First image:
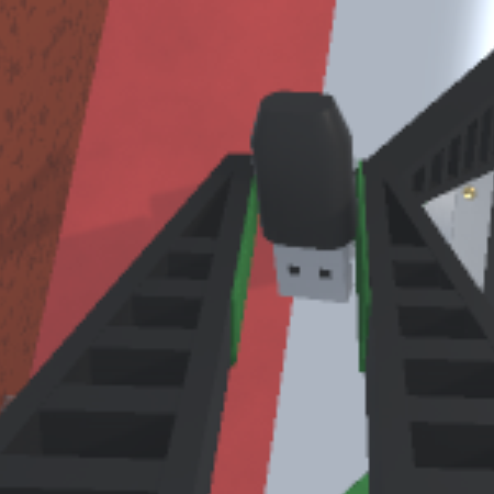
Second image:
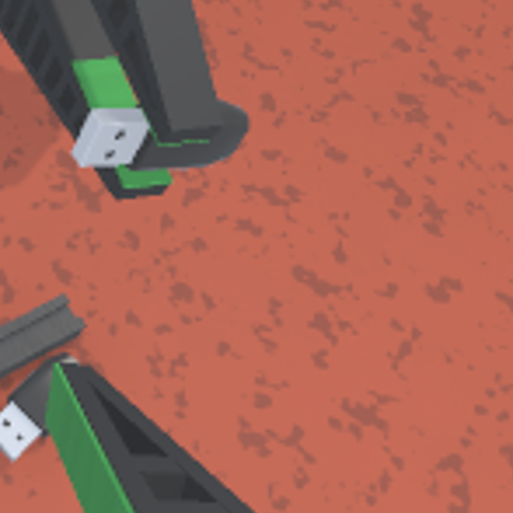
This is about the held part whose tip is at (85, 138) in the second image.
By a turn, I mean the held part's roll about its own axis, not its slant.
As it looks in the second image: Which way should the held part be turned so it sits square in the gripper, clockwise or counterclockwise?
clockwise
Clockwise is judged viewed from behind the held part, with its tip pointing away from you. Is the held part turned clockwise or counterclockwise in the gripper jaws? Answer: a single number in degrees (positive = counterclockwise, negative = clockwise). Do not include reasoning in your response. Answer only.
-15
